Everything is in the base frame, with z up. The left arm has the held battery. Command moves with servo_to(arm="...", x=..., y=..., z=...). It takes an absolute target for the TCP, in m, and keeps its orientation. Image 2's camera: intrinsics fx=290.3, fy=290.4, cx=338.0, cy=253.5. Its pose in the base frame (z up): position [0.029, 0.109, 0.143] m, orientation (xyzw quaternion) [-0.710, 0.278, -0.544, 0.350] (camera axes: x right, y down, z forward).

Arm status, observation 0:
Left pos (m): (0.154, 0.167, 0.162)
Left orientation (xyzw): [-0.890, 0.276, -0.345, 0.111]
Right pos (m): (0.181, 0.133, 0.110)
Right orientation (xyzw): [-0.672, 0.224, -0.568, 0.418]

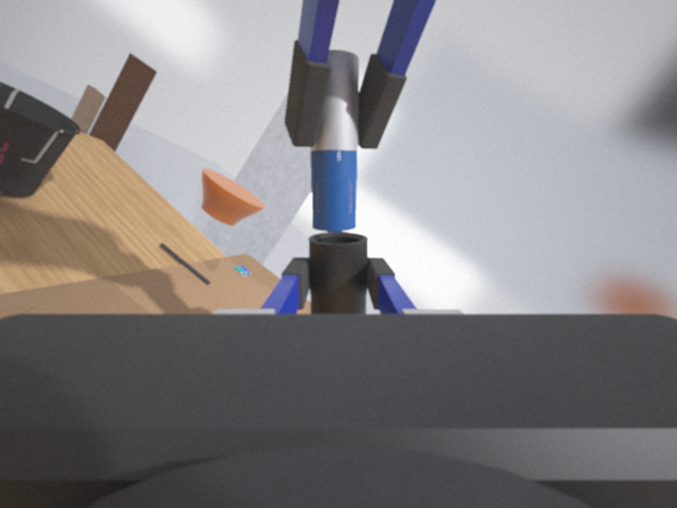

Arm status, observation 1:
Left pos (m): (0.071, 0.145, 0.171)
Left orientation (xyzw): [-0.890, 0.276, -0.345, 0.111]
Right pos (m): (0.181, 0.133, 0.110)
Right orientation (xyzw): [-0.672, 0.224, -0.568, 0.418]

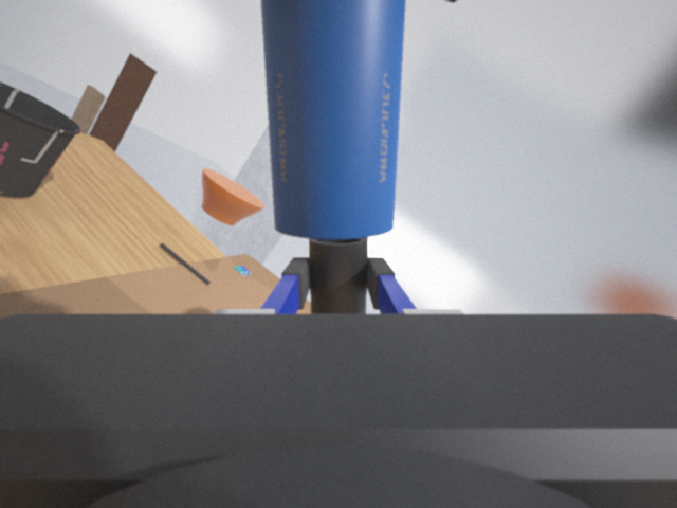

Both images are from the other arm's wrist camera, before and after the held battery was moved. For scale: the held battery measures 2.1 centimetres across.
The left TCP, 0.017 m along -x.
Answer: servo_to(arm="left", x=0.054, y=0.145, z=0.171)
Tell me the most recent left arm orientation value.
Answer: [-0.890, 0.276, -0.345, 0.111]
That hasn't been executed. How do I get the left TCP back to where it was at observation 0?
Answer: servo_to(arm="left", x=0.154, y=0.167, z=0.162)
